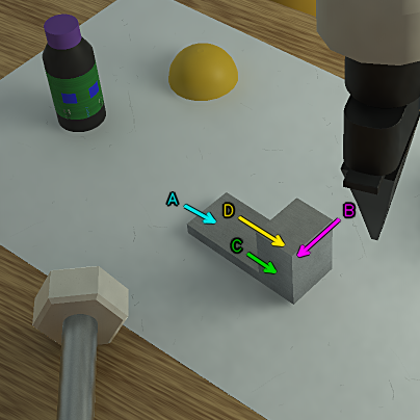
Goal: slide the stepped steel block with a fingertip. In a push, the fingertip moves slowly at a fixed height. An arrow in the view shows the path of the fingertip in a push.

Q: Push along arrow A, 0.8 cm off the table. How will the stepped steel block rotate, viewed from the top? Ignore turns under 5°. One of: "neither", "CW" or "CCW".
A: neither
